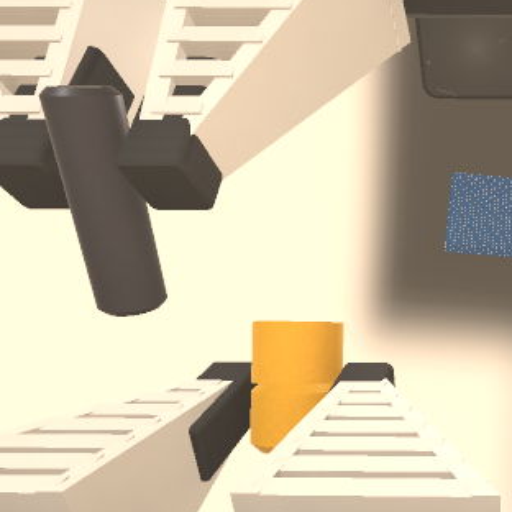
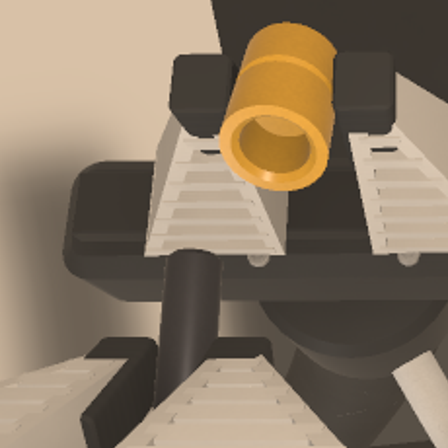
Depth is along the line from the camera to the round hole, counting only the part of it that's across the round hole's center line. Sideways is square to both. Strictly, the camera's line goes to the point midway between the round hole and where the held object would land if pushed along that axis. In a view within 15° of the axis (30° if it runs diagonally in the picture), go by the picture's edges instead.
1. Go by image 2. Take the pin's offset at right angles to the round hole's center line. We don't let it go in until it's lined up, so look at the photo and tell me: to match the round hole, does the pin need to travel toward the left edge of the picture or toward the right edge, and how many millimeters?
Toward the right edge, 7.4 mm
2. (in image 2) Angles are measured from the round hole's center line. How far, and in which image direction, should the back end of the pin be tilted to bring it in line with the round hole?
11° to the left
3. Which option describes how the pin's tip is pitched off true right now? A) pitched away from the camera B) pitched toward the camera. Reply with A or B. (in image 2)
B
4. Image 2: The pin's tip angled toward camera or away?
toward
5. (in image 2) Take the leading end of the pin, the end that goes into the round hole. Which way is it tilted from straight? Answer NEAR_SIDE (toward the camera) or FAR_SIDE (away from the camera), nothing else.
NEAR_SIDE
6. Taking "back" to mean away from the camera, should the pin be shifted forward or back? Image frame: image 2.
forward
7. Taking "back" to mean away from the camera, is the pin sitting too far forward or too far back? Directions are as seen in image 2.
too far back
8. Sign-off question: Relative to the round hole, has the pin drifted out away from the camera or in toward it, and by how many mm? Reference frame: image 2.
Out away from the camera, 26.7 mm
